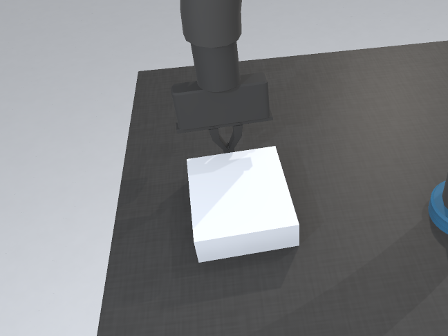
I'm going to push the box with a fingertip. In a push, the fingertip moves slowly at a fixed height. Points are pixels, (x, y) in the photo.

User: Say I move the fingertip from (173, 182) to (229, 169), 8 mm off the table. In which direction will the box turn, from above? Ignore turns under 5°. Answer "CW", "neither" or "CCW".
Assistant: CW
